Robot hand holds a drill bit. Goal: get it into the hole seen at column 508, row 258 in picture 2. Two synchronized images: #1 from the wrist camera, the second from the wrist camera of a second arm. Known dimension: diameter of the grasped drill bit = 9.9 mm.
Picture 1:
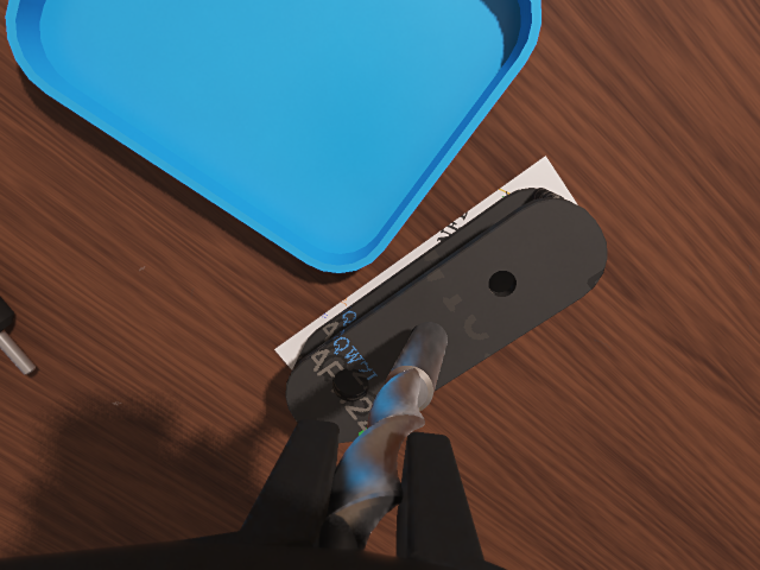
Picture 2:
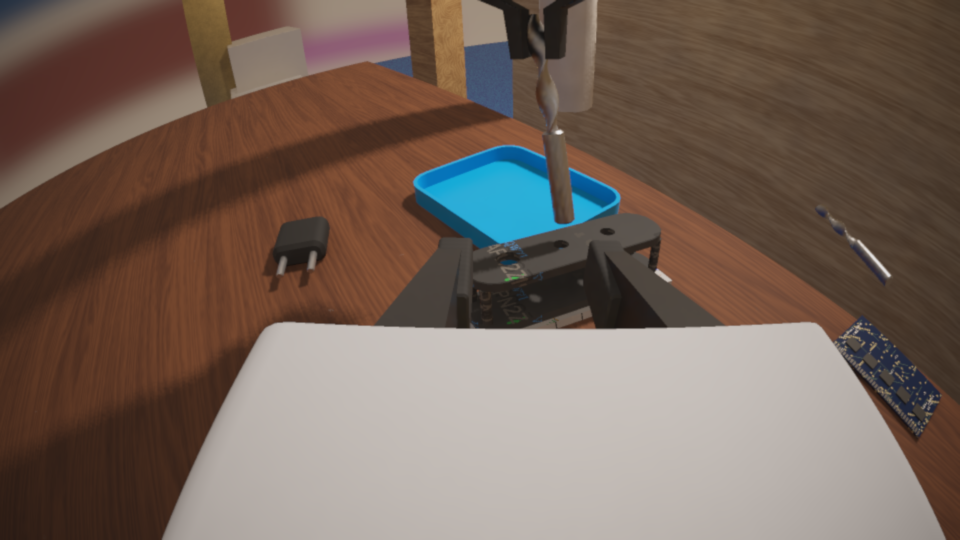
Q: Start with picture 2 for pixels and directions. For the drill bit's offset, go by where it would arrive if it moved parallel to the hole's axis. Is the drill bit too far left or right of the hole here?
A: right
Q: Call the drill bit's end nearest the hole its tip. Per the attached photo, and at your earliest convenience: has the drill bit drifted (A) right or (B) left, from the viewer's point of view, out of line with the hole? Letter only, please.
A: A
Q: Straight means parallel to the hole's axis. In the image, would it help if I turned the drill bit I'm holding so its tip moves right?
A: No
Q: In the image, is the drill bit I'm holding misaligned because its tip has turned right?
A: Yes
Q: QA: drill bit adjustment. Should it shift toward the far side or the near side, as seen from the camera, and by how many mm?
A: Near side, 15.4 mm
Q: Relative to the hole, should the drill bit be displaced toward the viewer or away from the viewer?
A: Toward the viewer
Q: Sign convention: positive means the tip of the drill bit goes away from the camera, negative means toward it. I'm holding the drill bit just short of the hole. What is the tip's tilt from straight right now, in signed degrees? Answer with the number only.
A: -9
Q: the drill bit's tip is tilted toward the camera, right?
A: yes
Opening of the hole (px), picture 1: [350, 385]
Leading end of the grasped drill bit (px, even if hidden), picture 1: [429, 338]
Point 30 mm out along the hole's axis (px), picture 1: [338, 439]
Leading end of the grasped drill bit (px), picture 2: [564, 221]
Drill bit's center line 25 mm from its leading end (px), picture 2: [558, 169]
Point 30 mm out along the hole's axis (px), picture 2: [504, 197]
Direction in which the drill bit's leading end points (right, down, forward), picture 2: [0.18, 0.90, 0.39]
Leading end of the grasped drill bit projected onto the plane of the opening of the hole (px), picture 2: [564, 240]
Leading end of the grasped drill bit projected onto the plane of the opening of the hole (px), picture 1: [428, 325]
